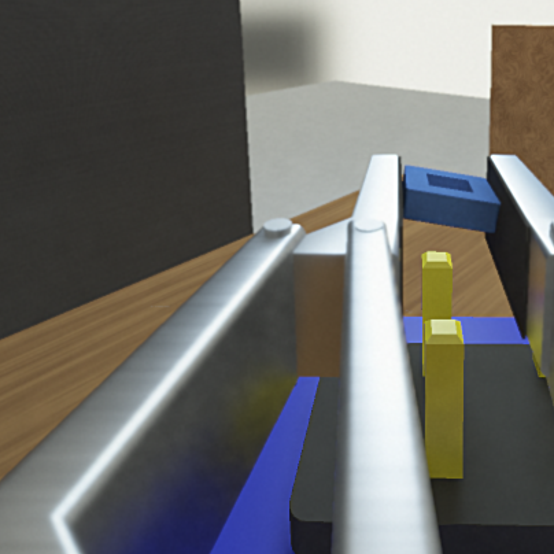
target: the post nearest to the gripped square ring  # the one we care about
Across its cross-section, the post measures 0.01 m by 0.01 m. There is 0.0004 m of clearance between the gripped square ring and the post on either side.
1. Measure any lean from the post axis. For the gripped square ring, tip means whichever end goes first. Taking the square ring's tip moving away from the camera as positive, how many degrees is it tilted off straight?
-4.2°
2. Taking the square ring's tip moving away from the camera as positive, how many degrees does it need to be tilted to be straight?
4.2°
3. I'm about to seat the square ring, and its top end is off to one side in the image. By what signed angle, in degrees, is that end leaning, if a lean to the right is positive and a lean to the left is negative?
9.9°
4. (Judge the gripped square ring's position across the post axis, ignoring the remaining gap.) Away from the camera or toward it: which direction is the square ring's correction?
Away from the camera.
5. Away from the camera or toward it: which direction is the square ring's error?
Toward the camera.
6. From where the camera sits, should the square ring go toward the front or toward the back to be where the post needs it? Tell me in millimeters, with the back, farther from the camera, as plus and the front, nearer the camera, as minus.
+7.7 mm
